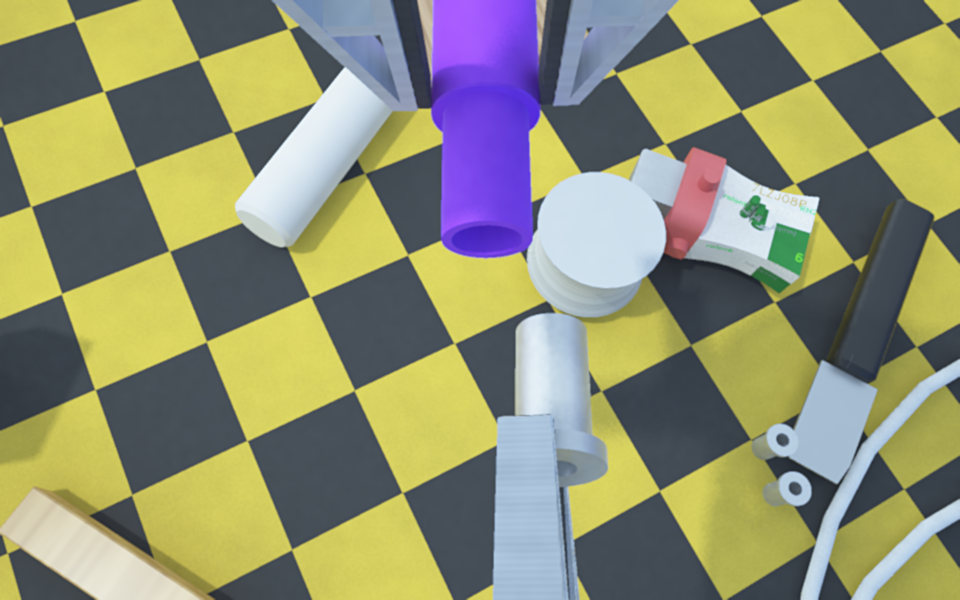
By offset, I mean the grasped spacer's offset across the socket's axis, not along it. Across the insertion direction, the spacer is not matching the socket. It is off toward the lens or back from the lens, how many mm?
Toward the lens, 1.1 mm.
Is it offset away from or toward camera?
Toward
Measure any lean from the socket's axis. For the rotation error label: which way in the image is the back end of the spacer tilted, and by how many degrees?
Left, 1.5°
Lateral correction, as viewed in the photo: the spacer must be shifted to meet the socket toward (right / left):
Left
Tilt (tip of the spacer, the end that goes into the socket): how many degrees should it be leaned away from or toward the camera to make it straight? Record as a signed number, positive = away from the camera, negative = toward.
-14.1°
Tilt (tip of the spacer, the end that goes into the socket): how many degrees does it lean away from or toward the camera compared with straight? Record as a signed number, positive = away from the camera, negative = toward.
14.1°
